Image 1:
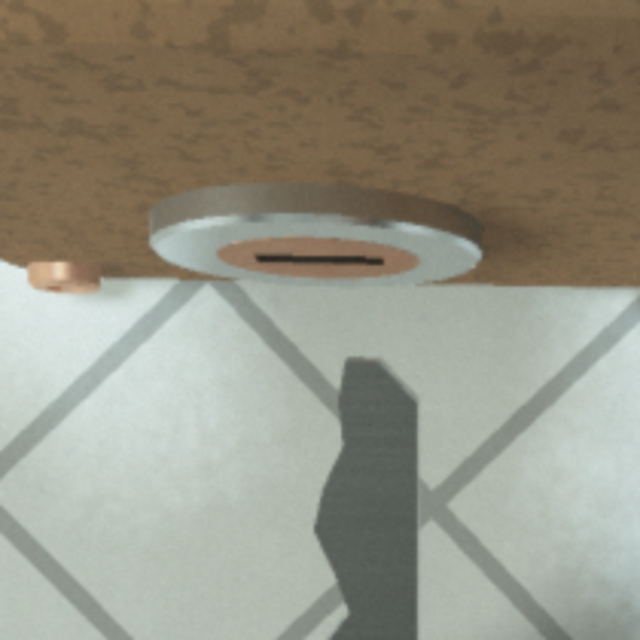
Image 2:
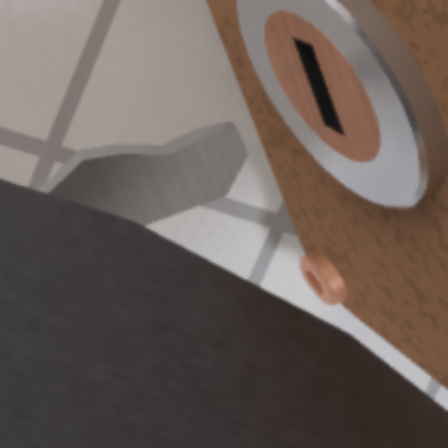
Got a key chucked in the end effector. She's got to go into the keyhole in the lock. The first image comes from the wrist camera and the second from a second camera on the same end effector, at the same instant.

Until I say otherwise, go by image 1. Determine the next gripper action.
Tilt the key's tail end 14° toward the viewer, pivoting on its tip. Roll it 3° clockwise, as seen from its tail end. Move the key 3.2 mm to the left and 3.3 mm toward the viewer. Then push it straight in.
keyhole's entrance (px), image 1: [319, 259]
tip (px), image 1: [363, 359]
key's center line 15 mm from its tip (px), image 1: [365, 548]
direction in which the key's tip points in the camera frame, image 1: [0.02, -0.95, -0.32]
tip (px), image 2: [240, 137]
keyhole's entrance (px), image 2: [319, 86]
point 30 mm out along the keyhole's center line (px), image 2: [6, 254]
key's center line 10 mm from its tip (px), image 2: [132, 178]
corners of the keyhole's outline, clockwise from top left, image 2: [292, 36], [313, 44], [346, 136], [324, 125]
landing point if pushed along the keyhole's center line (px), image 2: [305, 102]
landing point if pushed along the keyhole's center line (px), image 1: [363, 269]

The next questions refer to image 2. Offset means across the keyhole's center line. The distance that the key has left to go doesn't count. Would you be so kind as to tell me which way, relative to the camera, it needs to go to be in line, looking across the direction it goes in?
Toward the camera

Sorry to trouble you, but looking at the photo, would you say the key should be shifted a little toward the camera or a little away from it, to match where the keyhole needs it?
toward
